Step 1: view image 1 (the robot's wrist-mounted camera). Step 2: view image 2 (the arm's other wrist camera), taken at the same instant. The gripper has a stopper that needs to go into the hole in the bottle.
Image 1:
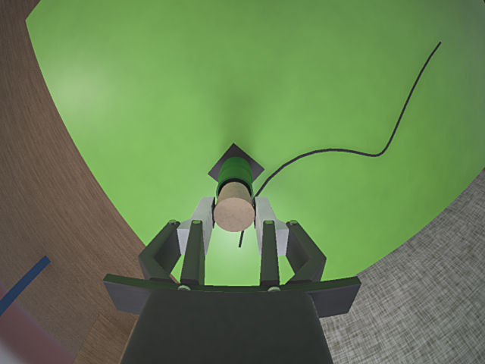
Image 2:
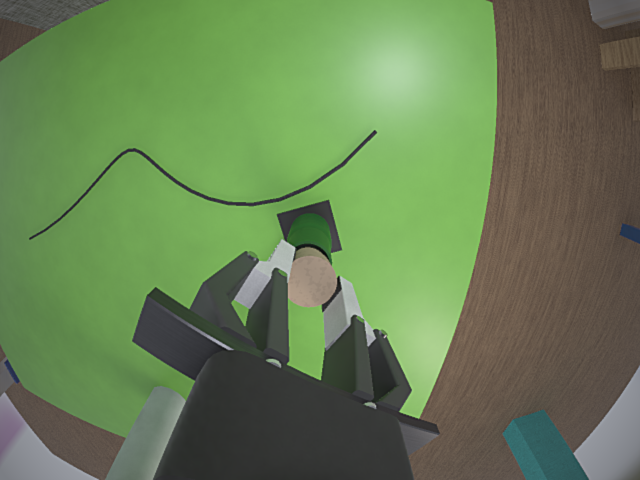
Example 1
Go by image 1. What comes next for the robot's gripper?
Tilt the stopper's rear end 6.8 degrees closer to the camera, pivoting on its leading end. Then guide it straight in.
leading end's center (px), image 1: (234, 194)
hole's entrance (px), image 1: (234, 194)
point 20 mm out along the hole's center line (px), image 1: (234, 202)
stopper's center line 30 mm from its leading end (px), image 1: (234, 213)
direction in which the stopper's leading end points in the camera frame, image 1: [-0.01, -0.43, 0.90]
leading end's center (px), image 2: (307, 265)
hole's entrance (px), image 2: (307, 264)
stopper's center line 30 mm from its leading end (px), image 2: (309, 280)
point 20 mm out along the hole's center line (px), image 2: (306, 276)
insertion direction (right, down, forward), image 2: [0.00, -0.32, 0.95]
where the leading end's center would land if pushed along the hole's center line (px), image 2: (307, 264)
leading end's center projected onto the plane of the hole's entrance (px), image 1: (234, 194)
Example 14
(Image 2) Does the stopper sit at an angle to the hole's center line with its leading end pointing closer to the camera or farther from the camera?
farther
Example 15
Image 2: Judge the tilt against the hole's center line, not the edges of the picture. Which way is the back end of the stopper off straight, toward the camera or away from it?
Toward the camera, by 6.2°.
